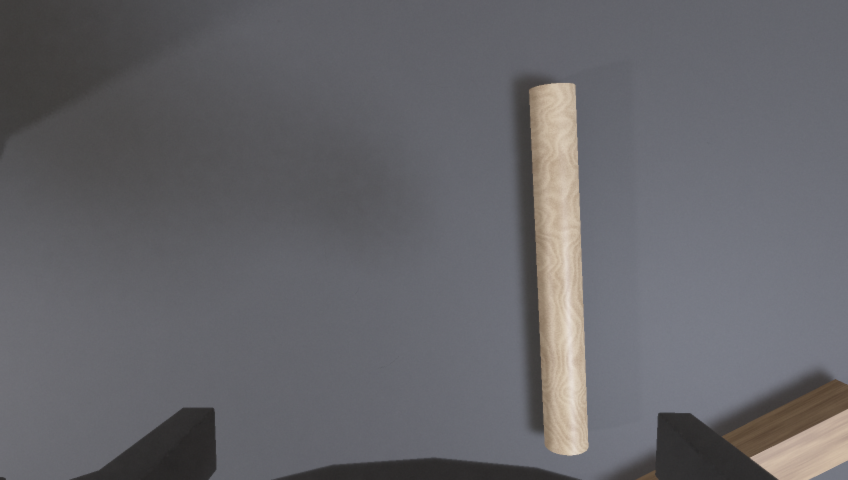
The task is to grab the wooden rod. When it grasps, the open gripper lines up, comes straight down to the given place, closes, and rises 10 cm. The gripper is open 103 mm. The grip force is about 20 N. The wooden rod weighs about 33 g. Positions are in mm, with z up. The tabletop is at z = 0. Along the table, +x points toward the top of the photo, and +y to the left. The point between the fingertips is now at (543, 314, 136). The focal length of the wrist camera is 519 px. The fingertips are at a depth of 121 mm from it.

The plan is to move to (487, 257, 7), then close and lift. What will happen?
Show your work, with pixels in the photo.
Open fingertips: (446, 426) and (658, 428)
Their height above the table: 7 mm
Way in: clear.
The fingers overlap it by 13 mm from their tips.
Width at the pads: 20 mm
Once gripped, the pads press on it head-on.
Weight: about 33 g
Center of mass: (559, 271), 79 mm horizontally from the middle of where it's gripped
The pads can hold that.
Answer: It's held firmly, and lifts cleanly.

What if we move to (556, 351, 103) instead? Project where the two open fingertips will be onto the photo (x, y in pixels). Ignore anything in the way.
(139, 344) and (485, 347)

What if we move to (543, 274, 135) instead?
(386, 438) and (828, 443)

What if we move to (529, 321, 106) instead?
(236, 437) and (586, 441)
